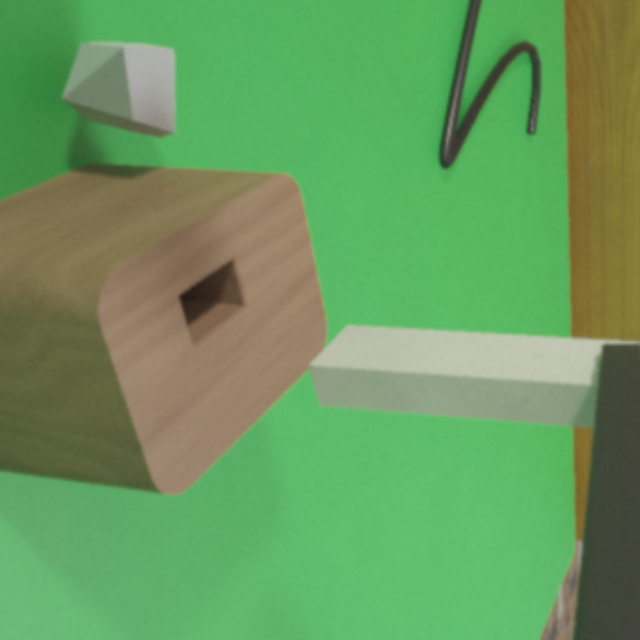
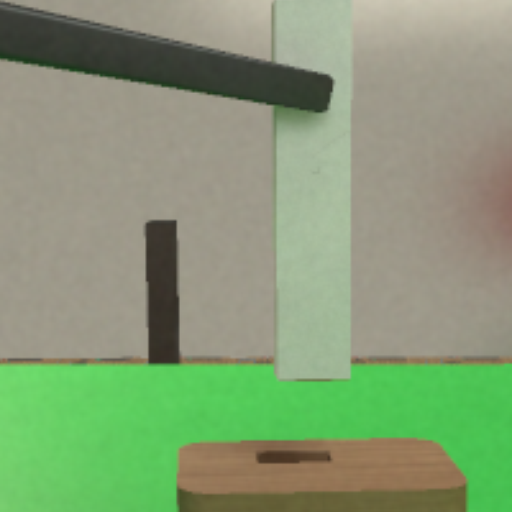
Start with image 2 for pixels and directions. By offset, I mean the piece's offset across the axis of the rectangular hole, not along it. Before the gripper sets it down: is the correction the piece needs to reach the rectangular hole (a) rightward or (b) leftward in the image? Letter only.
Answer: b
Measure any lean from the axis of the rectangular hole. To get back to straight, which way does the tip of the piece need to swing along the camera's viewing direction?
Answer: Away from the camera
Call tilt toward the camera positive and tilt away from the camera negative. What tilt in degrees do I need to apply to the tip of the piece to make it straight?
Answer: -2°
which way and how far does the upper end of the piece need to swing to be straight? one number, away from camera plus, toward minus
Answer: -2°
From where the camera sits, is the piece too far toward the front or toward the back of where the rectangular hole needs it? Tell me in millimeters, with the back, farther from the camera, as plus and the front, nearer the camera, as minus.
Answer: -15.3 mm
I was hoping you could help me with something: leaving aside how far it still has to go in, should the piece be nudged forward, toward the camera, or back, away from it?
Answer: back
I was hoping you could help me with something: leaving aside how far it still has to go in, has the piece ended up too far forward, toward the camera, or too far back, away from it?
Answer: forward
